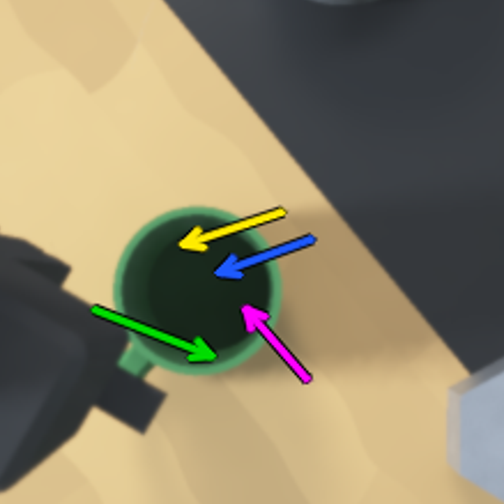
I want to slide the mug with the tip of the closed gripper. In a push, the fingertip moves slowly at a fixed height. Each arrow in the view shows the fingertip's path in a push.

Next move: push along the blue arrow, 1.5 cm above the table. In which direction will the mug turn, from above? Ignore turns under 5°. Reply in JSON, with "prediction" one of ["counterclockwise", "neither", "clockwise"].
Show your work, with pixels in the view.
The push goes from (311, 239) to (219, 272).
In the view, it goes mostly left.
The center of mass is at (196, 299).
The push's line passes above the center of mass.
Pushing left, above the center of mass, turns it counterclockwise.
Answer: {"prediction": "counterclockwise"}
